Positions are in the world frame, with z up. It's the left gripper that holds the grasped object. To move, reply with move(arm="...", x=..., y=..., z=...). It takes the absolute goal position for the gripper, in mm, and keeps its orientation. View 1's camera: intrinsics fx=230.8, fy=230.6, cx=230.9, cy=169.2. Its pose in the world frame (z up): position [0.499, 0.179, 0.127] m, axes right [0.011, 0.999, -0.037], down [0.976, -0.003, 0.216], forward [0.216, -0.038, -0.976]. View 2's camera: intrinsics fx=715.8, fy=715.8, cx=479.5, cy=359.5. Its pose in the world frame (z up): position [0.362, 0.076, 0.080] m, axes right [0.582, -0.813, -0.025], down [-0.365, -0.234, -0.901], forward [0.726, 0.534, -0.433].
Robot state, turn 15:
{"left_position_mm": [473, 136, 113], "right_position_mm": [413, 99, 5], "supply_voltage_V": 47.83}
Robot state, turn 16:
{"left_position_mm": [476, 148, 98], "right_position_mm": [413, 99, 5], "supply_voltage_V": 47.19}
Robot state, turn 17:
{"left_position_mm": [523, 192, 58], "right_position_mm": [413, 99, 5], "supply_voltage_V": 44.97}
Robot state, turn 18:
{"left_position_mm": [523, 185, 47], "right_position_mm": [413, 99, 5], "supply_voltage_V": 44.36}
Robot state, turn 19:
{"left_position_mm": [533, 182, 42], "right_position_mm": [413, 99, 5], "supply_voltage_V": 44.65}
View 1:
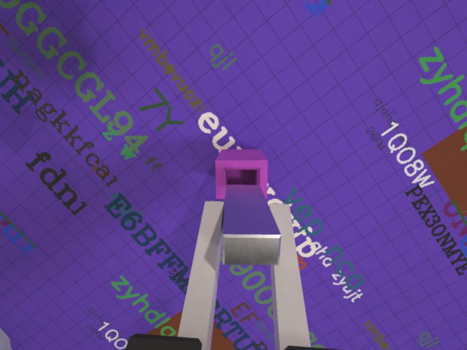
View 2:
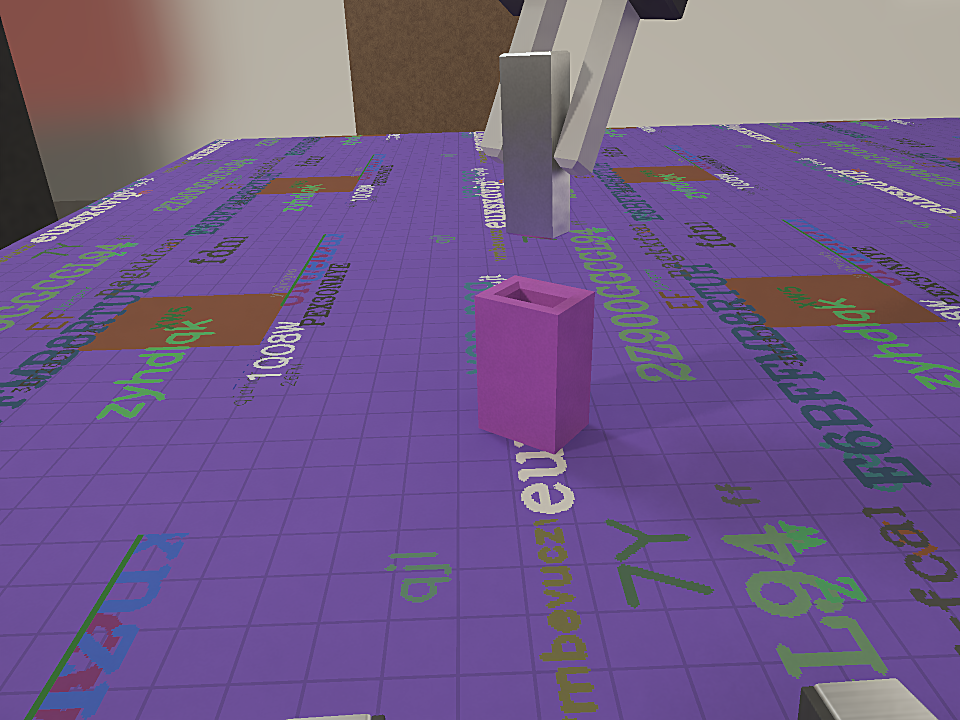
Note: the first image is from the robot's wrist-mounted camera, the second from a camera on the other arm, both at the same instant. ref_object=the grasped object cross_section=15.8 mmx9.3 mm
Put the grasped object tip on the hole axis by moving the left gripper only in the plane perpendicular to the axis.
move(arm="left", x=531, y=182, z=42)
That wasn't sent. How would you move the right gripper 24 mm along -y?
move(arm="right", x=413, y=75, z=5)
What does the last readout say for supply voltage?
44.65 V
